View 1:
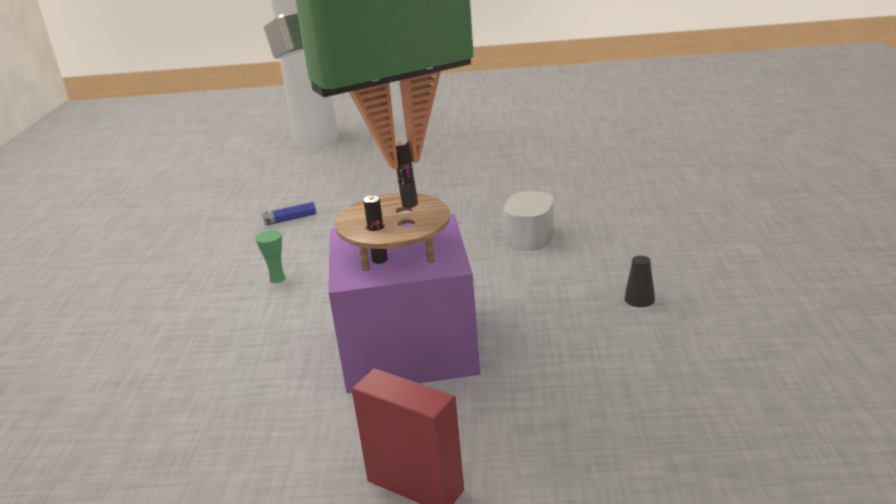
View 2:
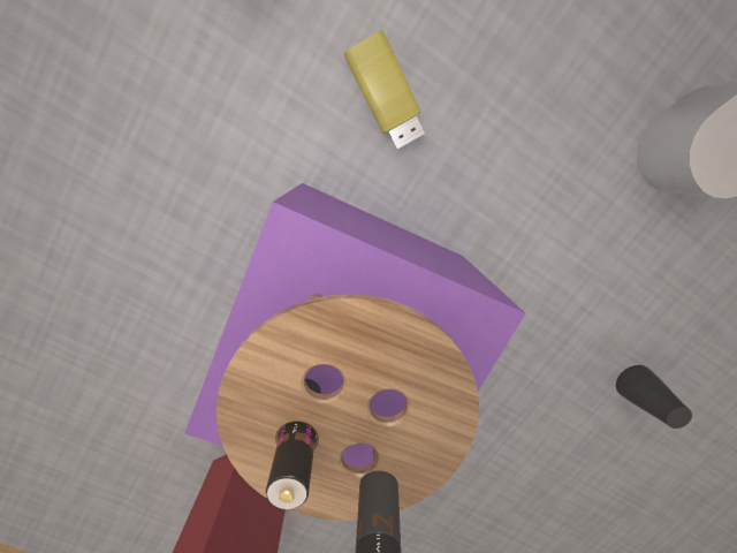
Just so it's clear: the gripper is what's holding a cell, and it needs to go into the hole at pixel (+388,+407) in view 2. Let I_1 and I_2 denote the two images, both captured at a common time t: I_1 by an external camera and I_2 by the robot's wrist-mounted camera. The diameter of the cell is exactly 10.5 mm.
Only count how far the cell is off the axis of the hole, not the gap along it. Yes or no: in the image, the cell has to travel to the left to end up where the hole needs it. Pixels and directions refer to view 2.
No
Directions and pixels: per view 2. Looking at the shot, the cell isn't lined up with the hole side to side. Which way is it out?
Left
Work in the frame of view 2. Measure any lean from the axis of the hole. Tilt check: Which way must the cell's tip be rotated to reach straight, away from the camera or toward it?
The tip must be rotated 3° away from the camera.
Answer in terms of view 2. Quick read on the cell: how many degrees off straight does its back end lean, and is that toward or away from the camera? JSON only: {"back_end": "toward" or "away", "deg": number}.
{"back_end": "away", "deg": 3}
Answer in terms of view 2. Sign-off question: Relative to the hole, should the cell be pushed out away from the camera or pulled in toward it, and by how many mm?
In toward the camera, 16 mm
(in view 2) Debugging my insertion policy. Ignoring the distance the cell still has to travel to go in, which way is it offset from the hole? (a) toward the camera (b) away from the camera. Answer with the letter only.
b
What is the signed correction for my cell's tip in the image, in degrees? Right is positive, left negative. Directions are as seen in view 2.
-5°
